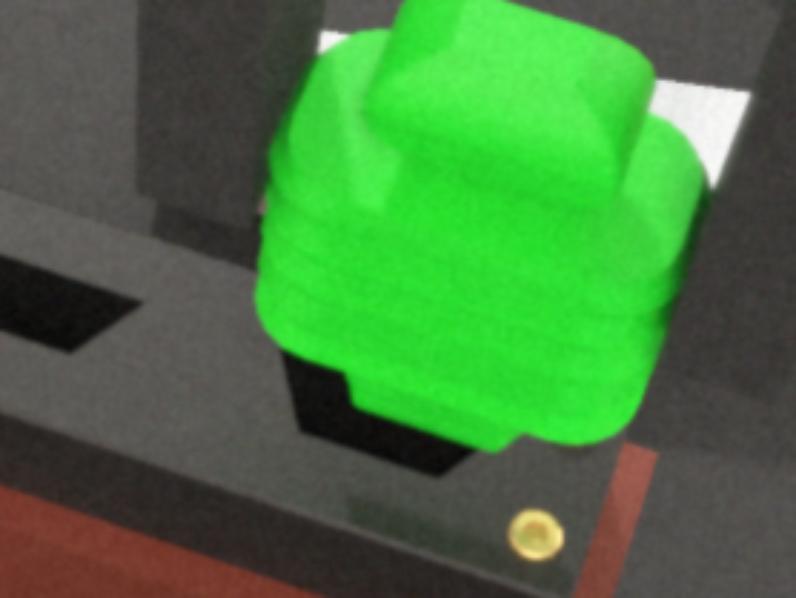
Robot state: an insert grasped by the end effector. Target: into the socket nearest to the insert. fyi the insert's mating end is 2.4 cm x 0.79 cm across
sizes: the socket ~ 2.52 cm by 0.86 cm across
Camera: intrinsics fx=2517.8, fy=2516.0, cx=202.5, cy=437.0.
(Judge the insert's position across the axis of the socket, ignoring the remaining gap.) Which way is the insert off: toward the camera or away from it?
Toward the camera, 1.8 mm.
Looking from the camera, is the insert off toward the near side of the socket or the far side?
Near side
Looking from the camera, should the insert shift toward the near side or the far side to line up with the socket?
Far side
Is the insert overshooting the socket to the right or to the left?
right
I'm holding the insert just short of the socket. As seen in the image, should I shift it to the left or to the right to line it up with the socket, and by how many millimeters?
To the left, 4.8 mm
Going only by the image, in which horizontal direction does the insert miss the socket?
Rightward
